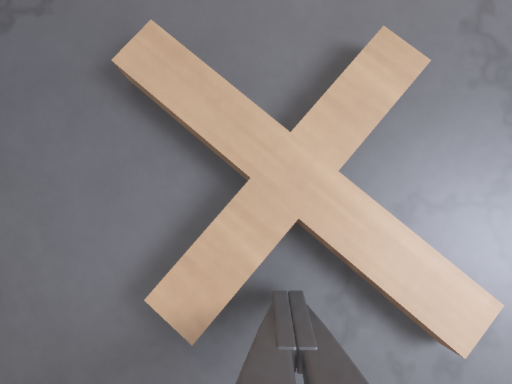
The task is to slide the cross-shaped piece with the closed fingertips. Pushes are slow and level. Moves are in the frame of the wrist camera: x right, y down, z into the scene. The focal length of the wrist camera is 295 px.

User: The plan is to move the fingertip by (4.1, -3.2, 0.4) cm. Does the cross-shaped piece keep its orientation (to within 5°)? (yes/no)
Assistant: no

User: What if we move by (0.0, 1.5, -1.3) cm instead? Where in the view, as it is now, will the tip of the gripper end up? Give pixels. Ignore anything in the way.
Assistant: (291, 361)
